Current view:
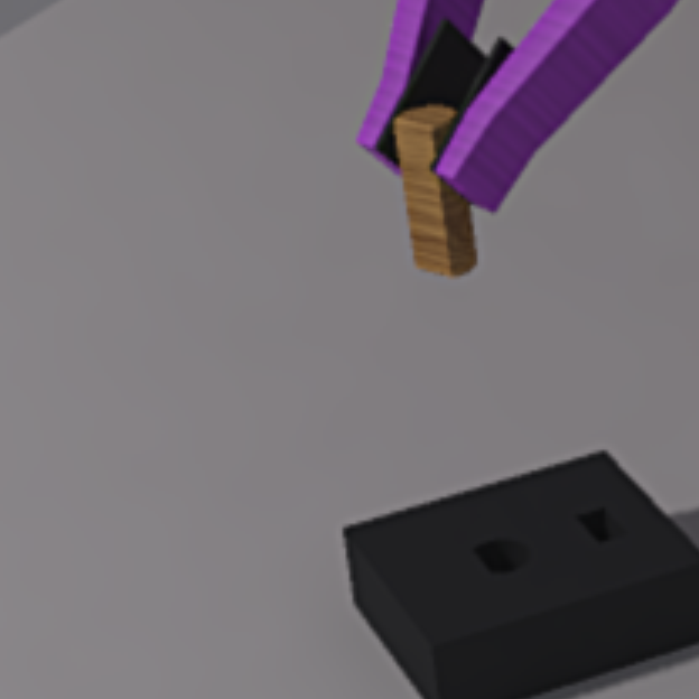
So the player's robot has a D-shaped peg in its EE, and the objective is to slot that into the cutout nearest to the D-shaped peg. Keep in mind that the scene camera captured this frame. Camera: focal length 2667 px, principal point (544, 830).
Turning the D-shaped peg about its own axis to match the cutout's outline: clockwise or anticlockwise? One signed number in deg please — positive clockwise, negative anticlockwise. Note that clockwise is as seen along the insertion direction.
23

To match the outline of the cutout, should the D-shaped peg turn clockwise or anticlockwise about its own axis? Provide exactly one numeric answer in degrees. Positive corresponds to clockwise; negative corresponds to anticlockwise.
23

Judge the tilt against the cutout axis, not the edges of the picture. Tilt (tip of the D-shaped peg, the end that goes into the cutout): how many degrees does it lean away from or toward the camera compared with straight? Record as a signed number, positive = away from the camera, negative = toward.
-5°

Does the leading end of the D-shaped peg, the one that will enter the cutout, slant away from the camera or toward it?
toward
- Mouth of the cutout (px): (499, 556)
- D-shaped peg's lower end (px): (446, 268)
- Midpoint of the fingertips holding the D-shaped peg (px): (425, 177)
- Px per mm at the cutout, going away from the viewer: 2.2
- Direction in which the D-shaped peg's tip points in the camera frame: [0.11, 0.83, 0.55]
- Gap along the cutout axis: 78.4 mm
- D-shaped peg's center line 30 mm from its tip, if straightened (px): (432, 142)
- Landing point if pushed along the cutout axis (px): (480, 562)
